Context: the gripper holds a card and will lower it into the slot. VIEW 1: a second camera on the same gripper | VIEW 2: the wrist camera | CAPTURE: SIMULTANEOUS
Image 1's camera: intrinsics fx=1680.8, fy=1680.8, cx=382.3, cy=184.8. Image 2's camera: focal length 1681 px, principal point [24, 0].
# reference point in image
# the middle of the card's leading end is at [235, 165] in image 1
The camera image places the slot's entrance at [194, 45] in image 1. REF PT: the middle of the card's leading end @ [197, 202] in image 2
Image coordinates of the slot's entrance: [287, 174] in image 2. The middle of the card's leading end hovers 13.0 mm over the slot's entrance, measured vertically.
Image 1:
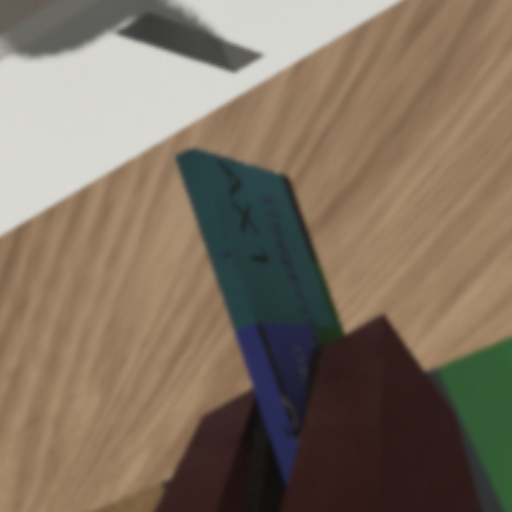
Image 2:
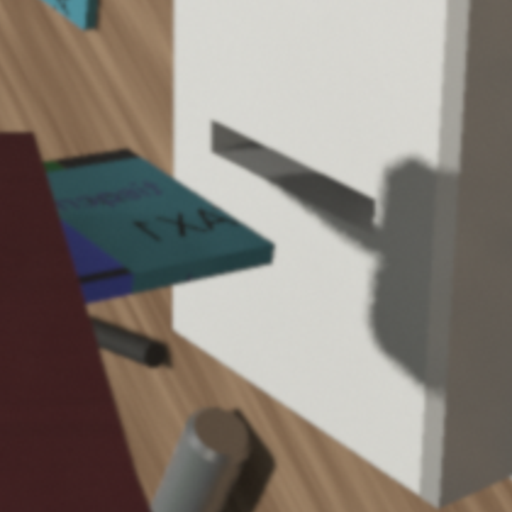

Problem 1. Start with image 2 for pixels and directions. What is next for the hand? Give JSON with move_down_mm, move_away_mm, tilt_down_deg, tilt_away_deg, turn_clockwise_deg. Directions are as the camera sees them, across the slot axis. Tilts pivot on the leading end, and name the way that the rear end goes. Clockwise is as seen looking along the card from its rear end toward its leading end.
{"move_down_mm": -0.2, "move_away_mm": 1.8, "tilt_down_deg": 5, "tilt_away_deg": 3, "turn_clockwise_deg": -3}
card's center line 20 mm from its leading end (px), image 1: [305, 367]
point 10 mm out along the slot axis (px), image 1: [236, 136]
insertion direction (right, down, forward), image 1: [-0.42, -0.88, 0.22]
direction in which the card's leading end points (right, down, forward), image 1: [-0.34, -0.92, 0.20]
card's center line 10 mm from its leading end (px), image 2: [114, 218]
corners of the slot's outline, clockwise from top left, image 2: [211, 118], [375, 199], [373, 236], [210, 152]
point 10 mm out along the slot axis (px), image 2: [210, 196]
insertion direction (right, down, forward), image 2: [0.85, -0.17, 0.50]
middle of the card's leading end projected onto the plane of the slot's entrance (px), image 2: [298, 172]
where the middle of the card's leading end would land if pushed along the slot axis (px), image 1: [180, 46]
